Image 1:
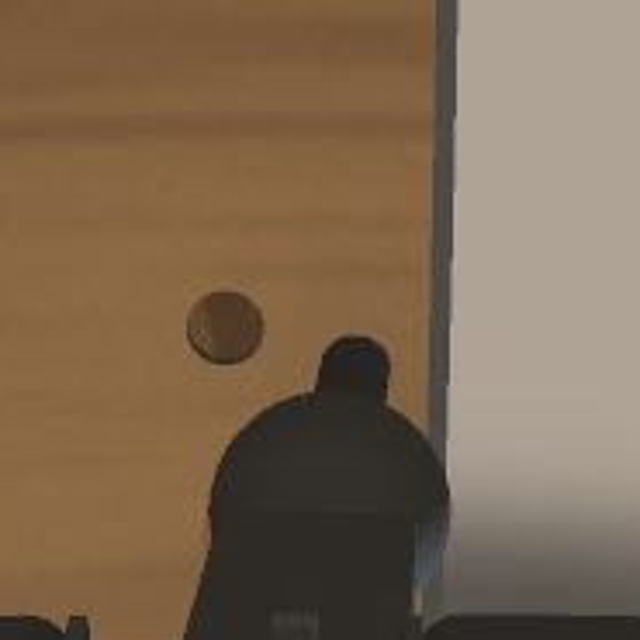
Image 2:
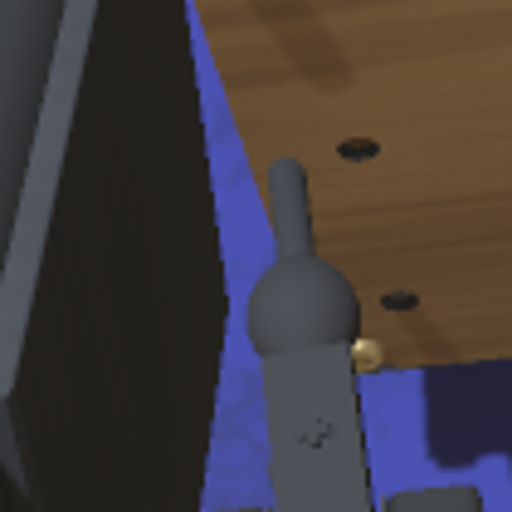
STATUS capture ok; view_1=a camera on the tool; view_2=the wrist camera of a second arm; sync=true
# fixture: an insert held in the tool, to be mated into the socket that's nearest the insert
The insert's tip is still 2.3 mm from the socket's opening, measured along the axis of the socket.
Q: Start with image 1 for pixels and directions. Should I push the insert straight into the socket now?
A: Not yet. Swing the insert's rear end 5° to the right and 8° toward the top of the picture, pivoting on its tip. Move the insert 0.0075 m to the left and 0.0015 m toward the top of the picture. Then slide it straight in.
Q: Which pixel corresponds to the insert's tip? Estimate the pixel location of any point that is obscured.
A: (356,362)
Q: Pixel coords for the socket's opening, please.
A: (225,328)
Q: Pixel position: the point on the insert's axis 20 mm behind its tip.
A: (330,509)
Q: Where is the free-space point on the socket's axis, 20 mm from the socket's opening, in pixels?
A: (210,412)
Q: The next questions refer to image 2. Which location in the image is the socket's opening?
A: (358,149)
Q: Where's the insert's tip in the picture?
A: (285,167)
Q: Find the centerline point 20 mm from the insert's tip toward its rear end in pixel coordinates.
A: (303,317)
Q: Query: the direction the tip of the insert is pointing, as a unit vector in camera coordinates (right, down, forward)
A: [-0.16, -0.77, 0.62]
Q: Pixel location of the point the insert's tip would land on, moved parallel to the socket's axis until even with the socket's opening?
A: (285,149)
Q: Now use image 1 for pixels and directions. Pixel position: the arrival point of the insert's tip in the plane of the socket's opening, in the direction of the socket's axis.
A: (355,353)
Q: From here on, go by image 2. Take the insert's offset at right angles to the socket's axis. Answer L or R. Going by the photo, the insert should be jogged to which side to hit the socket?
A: R
